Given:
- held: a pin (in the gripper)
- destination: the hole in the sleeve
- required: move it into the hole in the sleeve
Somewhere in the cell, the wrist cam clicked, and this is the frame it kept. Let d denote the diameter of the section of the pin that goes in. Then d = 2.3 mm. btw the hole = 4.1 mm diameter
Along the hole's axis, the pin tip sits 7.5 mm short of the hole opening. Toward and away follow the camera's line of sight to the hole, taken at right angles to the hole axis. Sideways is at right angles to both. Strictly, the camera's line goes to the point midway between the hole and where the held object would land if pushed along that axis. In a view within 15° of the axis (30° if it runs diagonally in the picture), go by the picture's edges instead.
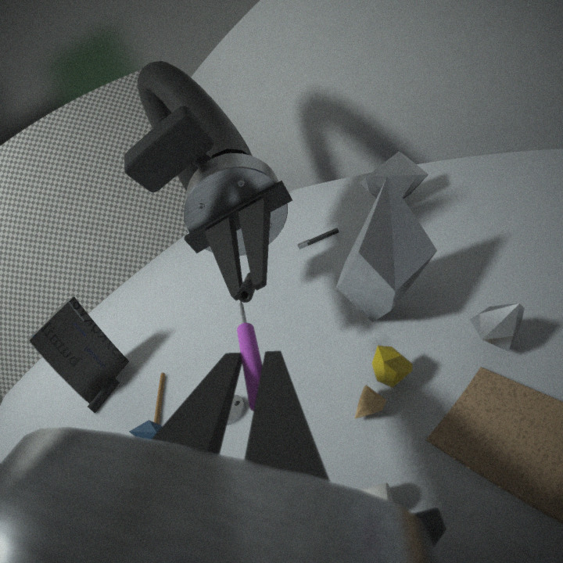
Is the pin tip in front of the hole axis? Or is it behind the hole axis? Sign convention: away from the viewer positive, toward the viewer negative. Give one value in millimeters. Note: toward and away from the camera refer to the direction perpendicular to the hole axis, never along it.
1

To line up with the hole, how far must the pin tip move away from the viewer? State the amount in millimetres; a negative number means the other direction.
-1

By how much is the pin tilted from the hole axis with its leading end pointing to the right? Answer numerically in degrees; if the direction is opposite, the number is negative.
-19

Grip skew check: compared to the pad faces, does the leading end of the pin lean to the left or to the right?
Left

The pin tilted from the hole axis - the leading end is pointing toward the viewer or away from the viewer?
Toward

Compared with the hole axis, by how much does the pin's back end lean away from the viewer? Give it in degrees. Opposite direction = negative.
7

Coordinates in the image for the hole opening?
[244, 295]

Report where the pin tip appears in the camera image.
[240, 301]

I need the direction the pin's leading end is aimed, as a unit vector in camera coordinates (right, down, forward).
[-0.21, -0.51, 0.83]

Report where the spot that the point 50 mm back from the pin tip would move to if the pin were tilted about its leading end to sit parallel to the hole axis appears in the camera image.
[217, 352]

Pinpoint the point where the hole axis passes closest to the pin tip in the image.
[242, 300]

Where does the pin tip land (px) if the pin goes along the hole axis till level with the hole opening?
[242, 296]

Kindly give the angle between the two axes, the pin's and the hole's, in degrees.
20°
